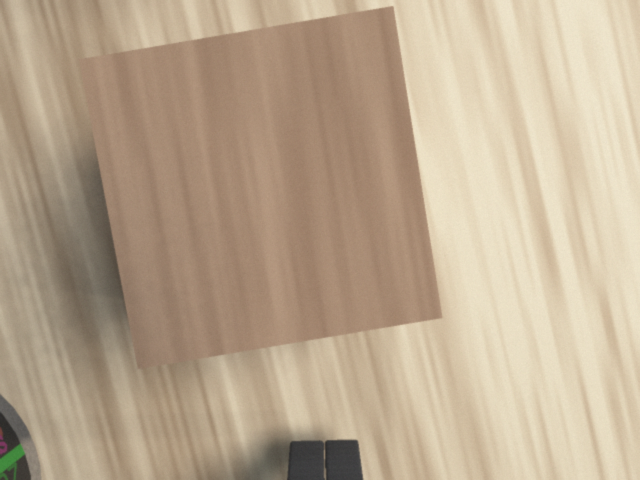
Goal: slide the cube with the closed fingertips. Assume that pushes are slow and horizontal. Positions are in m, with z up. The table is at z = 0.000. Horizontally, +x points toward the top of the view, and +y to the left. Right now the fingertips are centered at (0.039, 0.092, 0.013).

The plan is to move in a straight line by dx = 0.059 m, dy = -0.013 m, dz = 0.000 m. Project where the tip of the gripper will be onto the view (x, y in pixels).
(372, 234)

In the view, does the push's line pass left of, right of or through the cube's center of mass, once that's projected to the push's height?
Right of it

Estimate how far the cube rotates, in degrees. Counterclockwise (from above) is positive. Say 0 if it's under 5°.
21
